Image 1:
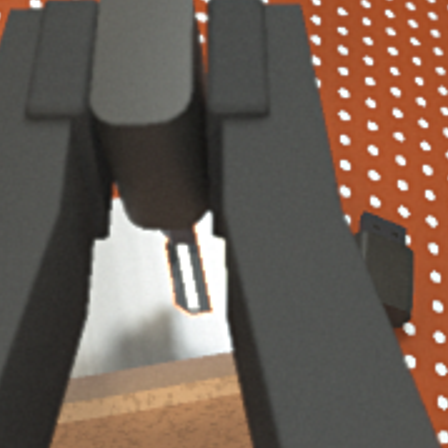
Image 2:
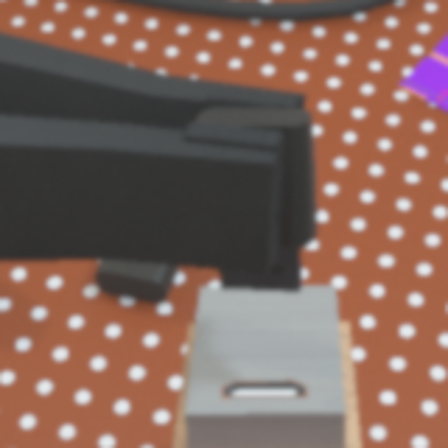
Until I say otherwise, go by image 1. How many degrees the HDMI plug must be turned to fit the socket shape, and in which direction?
11° counterclockwise

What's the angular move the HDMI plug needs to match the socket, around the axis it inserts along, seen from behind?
11 degrees counterclockwise

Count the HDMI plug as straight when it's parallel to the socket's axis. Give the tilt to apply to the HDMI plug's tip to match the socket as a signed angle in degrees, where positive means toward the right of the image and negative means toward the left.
-3°

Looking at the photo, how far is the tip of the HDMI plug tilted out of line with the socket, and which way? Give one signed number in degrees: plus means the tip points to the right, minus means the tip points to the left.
3°

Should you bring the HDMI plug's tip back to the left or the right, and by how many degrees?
The left, 3°
